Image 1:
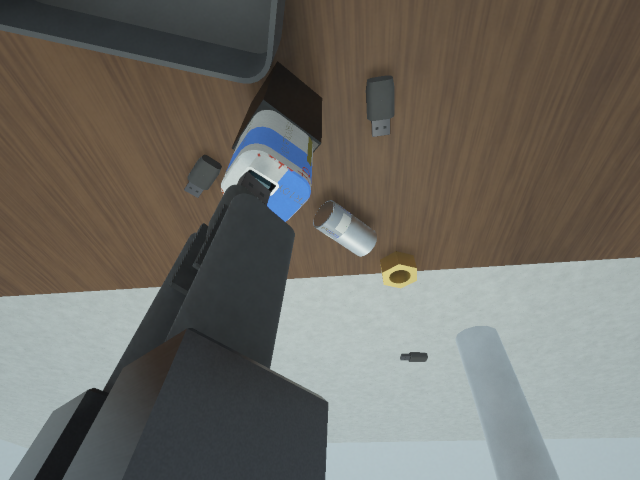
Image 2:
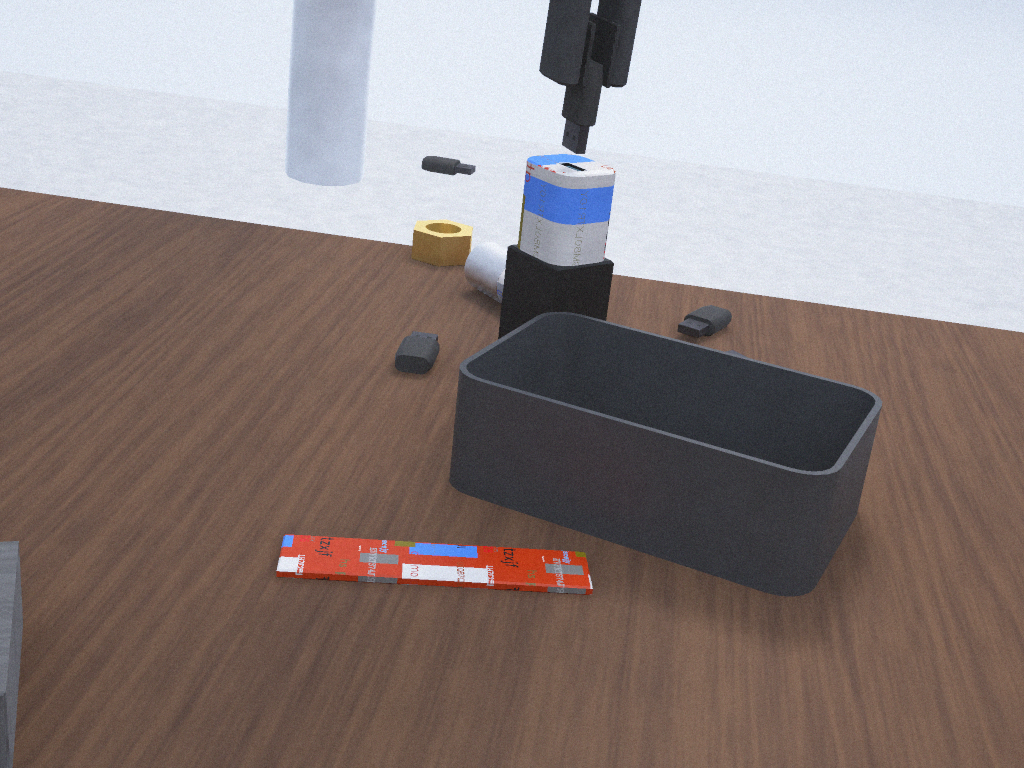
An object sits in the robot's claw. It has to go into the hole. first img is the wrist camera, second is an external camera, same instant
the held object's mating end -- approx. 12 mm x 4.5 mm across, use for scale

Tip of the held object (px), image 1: (255, 184)
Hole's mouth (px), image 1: (260, 181)
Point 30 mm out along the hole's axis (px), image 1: (247, 231)
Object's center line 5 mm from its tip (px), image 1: (253, 192)
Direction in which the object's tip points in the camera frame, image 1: [0.06, -0.67, 0.74]
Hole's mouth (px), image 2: (573, 167)
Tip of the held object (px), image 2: (573, 149)
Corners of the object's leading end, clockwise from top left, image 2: (561, 145), (570, 145), (585, 154), (575, 154)
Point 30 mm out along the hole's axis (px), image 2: (582, 93)
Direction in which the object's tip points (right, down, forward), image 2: [-0.14, 0.89, 0.43]
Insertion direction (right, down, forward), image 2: [-0.10, 0.92, 0.38]
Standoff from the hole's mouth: 8.0 mm
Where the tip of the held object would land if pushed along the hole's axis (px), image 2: (570, 168)
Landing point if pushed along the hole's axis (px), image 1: (259, 173)
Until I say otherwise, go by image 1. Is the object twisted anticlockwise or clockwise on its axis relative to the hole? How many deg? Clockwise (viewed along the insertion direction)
9° clockwise
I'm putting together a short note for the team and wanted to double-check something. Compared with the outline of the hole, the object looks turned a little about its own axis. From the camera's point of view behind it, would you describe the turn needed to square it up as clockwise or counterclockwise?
Counterclockwise
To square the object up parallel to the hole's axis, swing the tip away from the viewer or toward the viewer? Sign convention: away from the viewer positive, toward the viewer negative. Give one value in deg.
-1
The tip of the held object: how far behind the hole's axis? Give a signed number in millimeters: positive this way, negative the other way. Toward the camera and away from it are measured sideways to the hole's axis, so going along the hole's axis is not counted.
-3.7
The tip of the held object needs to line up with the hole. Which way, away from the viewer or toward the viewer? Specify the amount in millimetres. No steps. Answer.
3.7 mm away
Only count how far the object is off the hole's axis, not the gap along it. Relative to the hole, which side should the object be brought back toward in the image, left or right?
Right
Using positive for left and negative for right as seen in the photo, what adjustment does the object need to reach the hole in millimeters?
-1.3 mm
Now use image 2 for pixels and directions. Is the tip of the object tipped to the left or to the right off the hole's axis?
Left
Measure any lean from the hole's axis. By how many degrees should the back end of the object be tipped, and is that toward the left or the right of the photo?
3°, toward the left.
